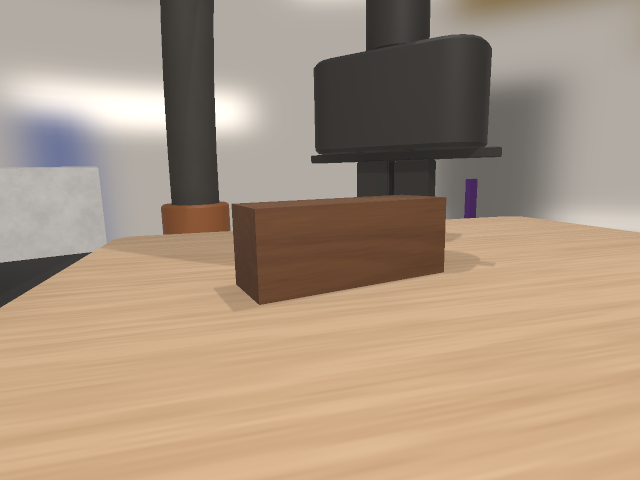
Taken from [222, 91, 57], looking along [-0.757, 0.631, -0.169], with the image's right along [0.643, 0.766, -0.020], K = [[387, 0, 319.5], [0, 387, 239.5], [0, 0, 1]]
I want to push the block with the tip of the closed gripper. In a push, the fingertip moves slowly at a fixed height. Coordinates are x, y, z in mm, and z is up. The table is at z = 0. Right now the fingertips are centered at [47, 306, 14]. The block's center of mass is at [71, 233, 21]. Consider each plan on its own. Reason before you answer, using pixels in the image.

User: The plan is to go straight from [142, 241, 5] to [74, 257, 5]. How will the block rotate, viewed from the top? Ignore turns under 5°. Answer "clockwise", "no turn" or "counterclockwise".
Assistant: Center of mass: [343, 239]
Path: [471, 295] to [376, 264]
Looking along the push, its line passes 23 mm right of the center of mass.
Pushing on the right turns it counterclockwise.
Answer: counterclockwise

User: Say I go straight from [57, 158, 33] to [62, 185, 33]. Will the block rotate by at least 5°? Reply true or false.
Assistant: Center of mass: [343, 239]
Path: [198, 232] to [256, 227]
The line of the push goes through the center of mass.
That leaves almost no lever to turn it.
Answer: false
